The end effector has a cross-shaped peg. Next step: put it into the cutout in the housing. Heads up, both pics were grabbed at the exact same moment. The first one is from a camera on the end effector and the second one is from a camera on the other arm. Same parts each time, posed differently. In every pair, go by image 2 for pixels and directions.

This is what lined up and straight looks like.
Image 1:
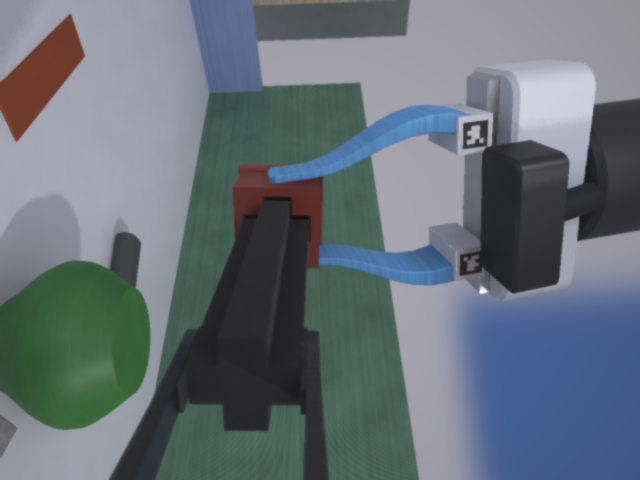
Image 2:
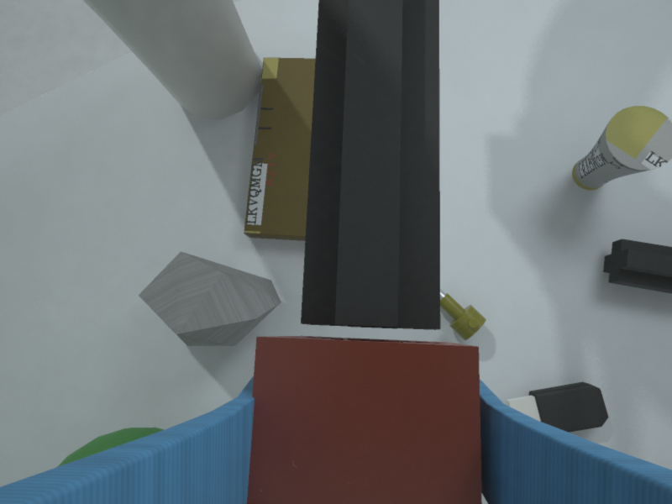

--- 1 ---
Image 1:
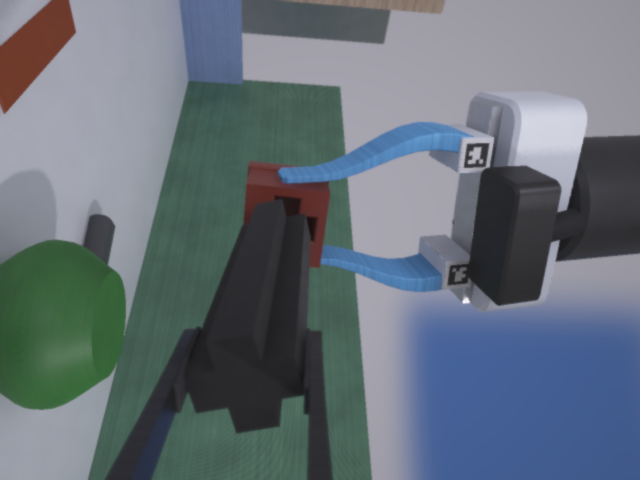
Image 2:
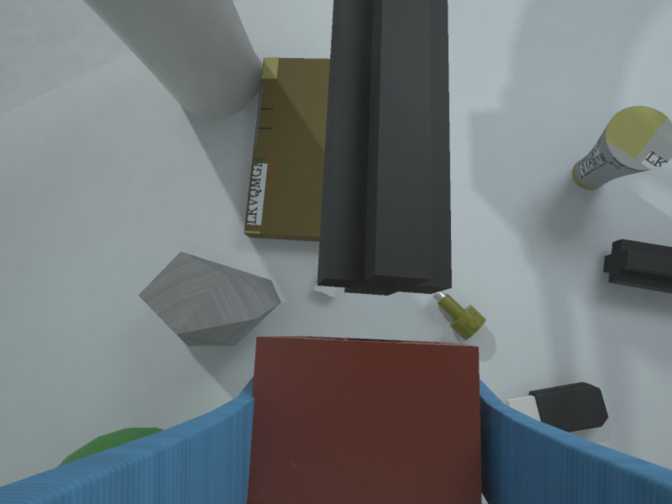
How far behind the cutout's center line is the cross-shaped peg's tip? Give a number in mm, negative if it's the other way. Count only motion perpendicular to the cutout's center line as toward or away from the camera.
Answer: 3.5

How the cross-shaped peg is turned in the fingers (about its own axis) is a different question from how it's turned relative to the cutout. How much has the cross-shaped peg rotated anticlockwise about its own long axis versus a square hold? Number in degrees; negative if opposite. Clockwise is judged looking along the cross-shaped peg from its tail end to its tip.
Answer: 12

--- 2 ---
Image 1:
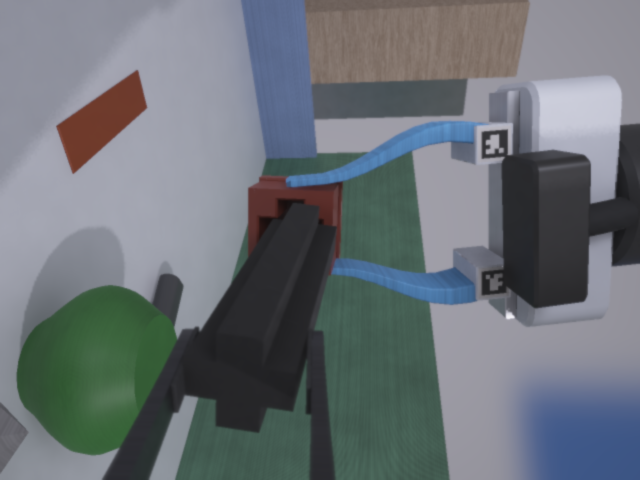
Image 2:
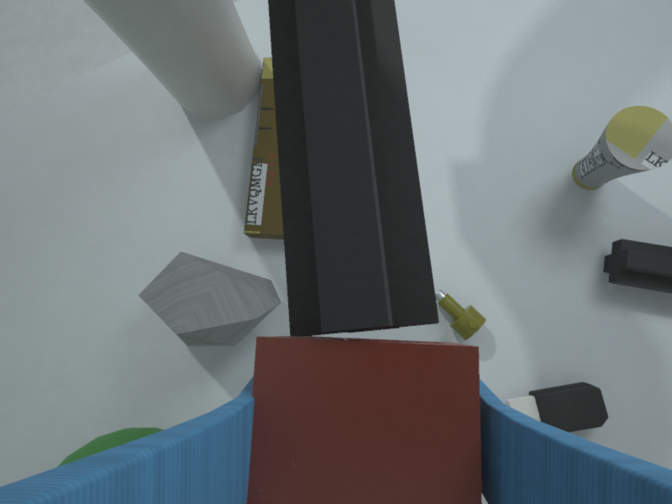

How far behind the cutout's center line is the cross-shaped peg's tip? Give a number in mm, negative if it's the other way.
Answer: -6.7

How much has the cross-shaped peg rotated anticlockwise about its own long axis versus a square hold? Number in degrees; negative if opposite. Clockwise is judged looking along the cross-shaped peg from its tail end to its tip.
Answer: -4
